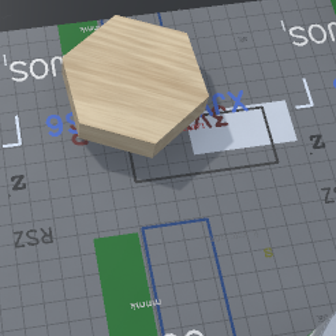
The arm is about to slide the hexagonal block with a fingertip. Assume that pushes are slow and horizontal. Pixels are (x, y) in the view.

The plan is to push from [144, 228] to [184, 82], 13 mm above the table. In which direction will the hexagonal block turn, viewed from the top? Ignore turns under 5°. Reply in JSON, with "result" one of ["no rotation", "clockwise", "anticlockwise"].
{"result": "anticlockwise"}
